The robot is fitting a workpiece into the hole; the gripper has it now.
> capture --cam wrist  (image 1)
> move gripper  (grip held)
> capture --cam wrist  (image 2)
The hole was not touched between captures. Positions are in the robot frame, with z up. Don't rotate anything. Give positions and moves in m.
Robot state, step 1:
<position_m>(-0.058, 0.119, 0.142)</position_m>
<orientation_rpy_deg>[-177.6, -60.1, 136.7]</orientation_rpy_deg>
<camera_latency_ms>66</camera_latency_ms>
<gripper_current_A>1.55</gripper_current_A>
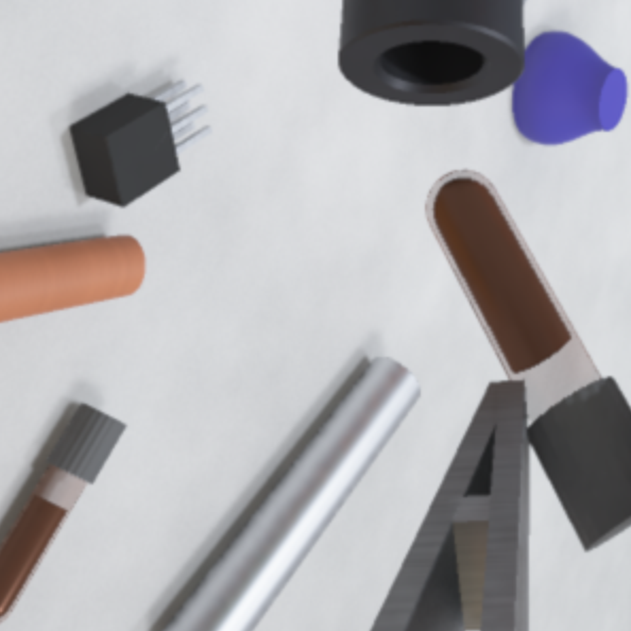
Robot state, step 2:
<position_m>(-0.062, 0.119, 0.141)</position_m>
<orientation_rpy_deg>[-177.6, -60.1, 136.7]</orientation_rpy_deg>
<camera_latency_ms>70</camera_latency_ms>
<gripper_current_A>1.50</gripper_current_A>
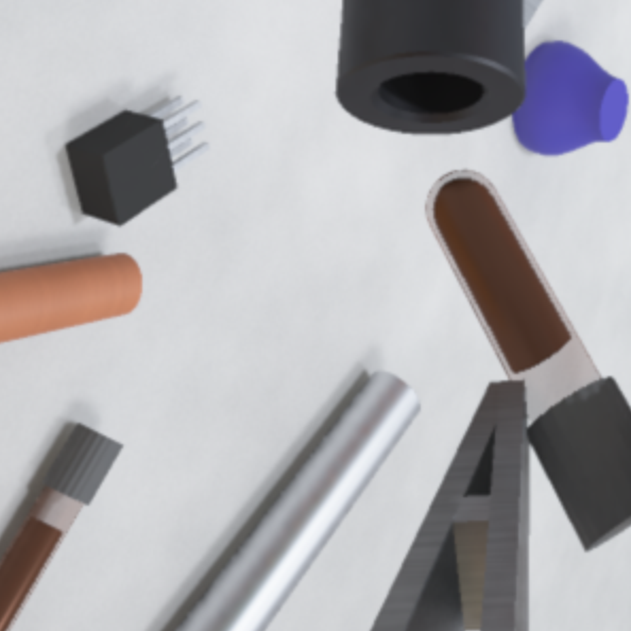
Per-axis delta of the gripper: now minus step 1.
(-0.004, 0.000, -0.001)

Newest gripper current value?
1.50 A
